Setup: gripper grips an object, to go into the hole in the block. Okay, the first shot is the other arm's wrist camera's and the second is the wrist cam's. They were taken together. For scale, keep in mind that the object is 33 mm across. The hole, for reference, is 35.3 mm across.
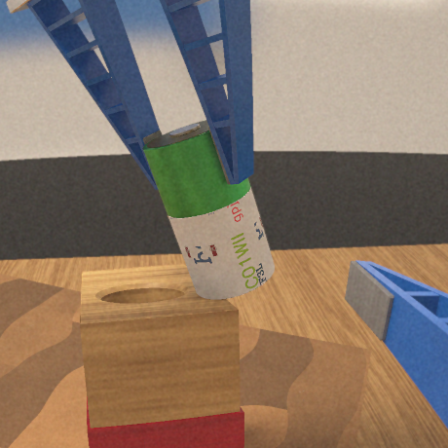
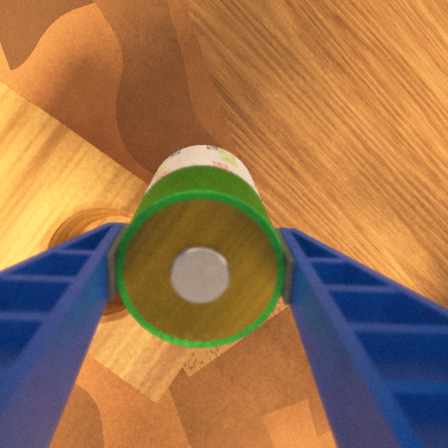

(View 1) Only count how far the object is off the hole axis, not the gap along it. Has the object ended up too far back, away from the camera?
No

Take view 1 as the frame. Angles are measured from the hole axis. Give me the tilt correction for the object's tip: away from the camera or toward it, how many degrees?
Toward the camera, 13.9°

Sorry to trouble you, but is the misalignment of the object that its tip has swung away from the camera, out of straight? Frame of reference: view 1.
Yes

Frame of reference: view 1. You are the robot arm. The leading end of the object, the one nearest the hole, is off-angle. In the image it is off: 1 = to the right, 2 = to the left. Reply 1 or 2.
1

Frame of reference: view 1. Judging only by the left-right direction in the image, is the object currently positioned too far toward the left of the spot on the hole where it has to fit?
No

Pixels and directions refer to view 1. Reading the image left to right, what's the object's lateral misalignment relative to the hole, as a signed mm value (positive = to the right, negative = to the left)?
+37.8 mm

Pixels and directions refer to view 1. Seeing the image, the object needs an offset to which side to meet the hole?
The left
